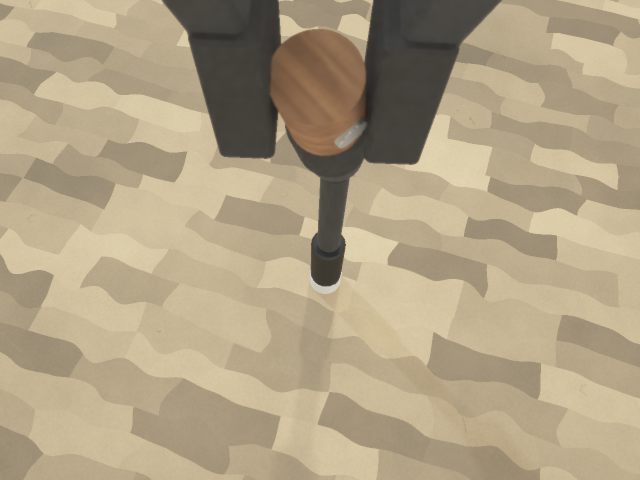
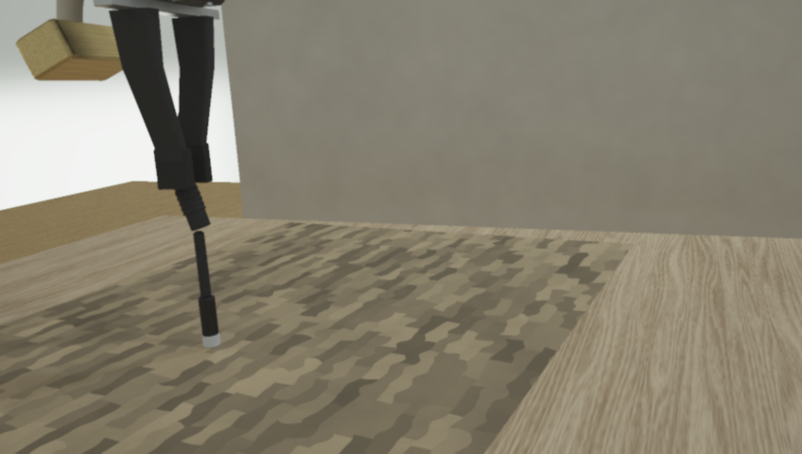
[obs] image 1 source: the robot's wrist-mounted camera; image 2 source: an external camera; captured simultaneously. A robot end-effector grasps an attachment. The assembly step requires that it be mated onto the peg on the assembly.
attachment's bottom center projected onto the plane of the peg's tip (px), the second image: (201, 231)
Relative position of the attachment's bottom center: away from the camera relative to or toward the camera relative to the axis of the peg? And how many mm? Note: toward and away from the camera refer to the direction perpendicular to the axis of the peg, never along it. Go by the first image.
away, 2 mm
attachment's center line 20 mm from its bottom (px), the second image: (188, 195)
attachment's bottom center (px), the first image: (335, 154)
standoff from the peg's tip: 2 mm
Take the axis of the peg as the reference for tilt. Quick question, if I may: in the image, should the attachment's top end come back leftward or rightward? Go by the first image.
It should come back 5° rightward.
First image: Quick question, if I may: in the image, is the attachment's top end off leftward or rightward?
It is off 5° leftward.
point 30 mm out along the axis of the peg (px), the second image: (192, 180)
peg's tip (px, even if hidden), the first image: (335, 167)
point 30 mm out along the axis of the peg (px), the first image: (345, 64)
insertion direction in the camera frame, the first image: [-0.02, 0.40, 0.92]
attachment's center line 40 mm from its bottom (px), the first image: (316, 79)
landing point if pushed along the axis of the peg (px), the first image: (334, 159)
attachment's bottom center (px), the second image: (201, 227)
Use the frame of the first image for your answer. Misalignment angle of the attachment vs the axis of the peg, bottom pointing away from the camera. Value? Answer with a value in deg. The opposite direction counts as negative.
20
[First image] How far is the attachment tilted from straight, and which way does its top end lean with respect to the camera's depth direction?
20 degrees, top end toward the camera
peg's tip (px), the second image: (198, 231)
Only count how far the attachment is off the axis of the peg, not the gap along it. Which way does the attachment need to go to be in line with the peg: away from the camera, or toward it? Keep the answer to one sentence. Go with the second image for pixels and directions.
It needs to go away from the camera.
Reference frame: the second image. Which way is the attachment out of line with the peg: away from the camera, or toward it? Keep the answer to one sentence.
It is out of line toward the camera.
